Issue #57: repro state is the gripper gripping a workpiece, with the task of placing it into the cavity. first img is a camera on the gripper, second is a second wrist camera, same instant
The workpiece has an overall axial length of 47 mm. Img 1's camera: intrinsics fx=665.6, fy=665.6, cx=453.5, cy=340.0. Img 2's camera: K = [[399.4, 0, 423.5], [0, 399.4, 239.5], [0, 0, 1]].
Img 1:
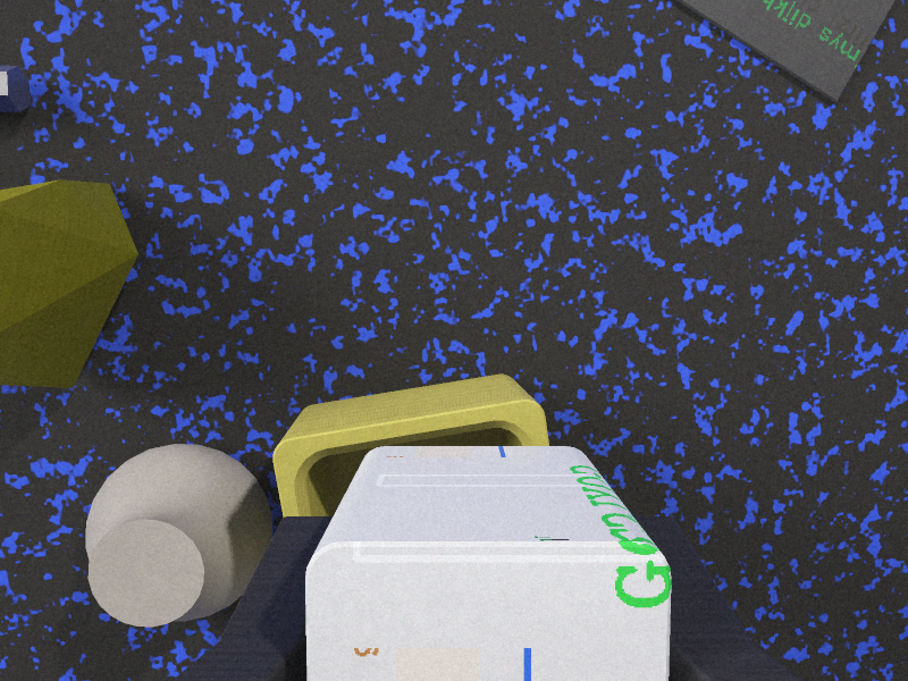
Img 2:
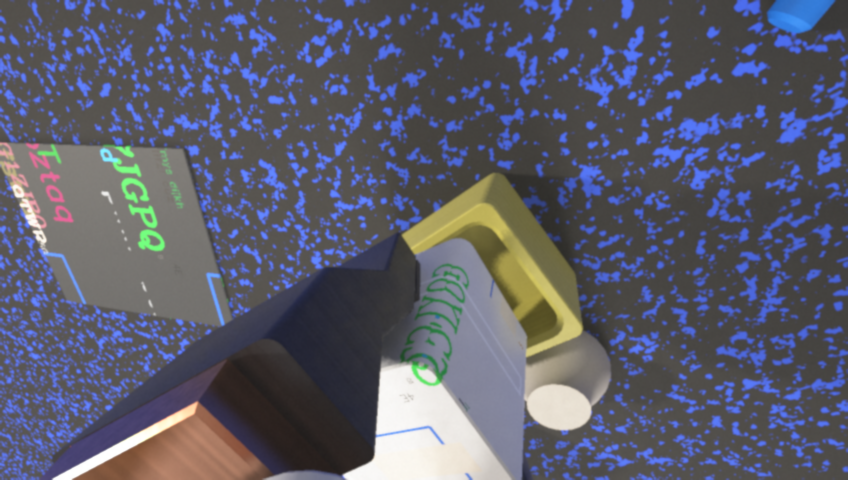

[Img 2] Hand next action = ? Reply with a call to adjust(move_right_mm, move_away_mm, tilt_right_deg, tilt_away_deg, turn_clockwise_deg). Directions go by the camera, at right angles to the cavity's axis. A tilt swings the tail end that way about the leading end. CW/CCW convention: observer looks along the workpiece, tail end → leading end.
adjust(8.6, 3.2, -2, -4, -9)
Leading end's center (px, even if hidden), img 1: x=475, y=557
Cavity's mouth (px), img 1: x=428, y=550
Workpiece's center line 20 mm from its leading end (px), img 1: x=479, y=607
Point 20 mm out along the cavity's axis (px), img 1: x=433, y=596
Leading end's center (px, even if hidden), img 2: x=439, y=310
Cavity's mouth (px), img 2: x=469, y=305
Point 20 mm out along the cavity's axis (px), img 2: x=458, y=341
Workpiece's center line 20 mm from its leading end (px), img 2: x=424, y=356
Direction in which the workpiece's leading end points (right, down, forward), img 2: [0.24, -0.49, 0.84]
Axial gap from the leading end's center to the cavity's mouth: 12.9 mm
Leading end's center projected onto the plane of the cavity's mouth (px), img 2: x=448, y=289
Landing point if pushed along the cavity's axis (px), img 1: x=468, y=530

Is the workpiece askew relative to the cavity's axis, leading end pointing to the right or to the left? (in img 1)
Right

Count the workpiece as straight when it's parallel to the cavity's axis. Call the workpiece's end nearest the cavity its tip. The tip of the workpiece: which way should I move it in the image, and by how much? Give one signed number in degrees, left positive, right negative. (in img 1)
4°
